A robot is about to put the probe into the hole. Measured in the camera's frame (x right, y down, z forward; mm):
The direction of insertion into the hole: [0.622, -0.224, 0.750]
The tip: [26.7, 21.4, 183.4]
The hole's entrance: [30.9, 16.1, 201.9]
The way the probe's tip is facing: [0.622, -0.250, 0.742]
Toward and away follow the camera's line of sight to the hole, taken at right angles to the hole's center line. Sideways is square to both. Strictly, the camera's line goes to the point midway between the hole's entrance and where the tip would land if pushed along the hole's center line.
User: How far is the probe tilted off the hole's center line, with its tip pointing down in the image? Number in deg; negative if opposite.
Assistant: -1
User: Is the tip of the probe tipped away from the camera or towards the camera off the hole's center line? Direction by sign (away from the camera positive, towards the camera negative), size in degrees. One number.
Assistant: -1
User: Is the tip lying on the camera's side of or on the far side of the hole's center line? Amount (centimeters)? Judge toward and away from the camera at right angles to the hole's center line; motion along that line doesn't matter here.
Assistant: 0.68 cm to the camera's side
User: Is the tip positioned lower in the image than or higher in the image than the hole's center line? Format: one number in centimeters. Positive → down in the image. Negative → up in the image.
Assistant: 0.54
